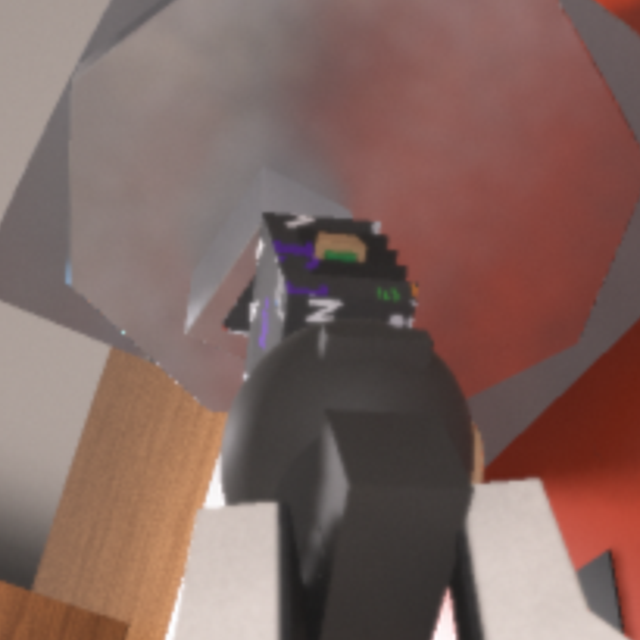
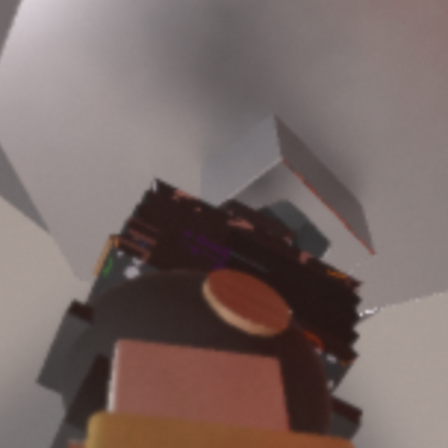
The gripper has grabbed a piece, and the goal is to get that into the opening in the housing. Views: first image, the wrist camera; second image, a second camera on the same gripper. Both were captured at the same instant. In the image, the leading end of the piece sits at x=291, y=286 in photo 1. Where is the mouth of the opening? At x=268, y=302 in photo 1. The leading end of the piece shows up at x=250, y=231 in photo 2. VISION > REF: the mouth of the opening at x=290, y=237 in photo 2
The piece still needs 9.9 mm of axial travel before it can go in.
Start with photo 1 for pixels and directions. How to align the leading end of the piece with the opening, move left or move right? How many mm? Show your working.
Tip at x=291, y=286, opening at x=268, y=302
Gap along the axis ≈ 9.9 mm
Pushed straight in, it lands at x=291, y=258
Its miss has a component of 22.6 px right
Scale that way ≈ 4.88 px/mm
Offset = 22.6 / 4.88 = 4.6 mm
Answer: Left, 4.6 mm
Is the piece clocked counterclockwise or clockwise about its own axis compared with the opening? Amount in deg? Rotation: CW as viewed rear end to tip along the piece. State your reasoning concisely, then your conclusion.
Across its tip, its midline runs from x=267, y=284 to x=316, y=287
Matched to the opening, that would run from x=270, y=275 to x=312, y=296
So it's rolled about 23° counterclockwise
Answer: Counterclockwise, 23 degrees
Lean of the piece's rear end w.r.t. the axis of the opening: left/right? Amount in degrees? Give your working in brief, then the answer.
Tip at x=291, y=286
50 mm back along its center line: x=332, y=414
If it were straight, that would be at x=295, y=473
The difference has a component of 36.0 px right
At about 6.53 px/mm, that's 36.0 / 6.53 = 5.5 mm
Its rear end leans asin(5.5 / 50) = 6° that way, so its tip points left
Answer: Right, 6 degrees
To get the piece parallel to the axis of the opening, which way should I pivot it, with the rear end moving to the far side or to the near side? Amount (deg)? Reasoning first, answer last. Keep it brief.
If it were straight, the piece would be seen about 36° from end-on
It's seen about 24° from end-on
Its rear end leans 36 - 24 = 12° to the near side, so its tip points to the far side
Answer: Far side, 12 degrees
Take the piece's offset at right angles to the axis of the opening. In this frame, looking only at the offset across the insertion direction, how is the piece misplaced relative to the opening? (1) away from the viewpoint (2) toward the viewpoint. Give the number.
2
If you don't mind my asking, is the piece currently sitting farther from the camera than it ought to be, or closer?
closer
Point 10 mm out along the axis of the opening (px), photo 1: x=268, y=331
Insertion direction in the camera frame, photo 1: [-0.03, -0.76, 0.65]
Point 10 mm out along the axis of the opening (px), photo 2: x=294, y=262
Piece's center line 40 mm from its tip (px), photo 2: x=220, y=320
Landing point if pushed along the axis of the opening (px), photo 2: x=248, y=207
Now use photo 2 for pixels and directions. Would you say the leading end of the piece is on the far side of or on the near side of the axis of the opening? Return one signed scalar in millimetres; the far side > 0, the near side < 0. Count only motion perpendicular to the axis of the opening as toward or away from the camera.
-8.9
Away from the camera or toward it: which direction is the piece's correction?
Away from the camera.
